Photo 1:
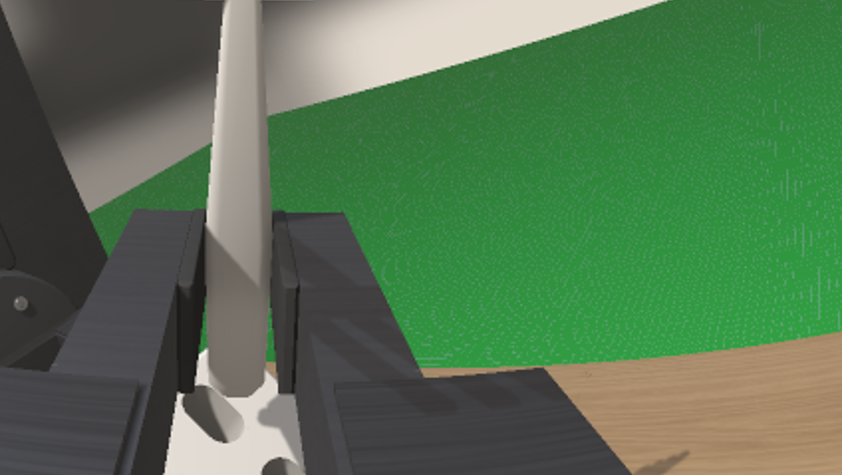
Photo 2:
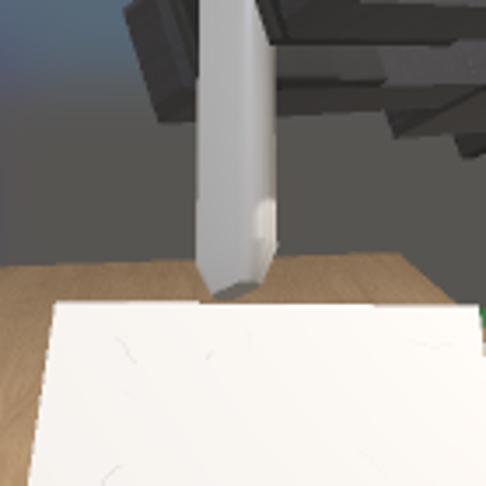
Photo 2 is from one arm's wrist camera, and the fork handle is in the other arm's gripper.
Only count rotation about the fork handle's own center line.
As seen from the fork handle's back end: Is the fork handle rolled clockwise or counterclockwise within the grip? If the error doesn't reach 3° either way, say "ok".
ok
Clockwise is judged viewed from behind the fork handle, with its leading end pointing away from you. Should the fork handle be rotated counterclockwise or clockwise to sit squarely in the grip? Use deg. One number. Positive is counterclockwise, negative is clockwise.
0
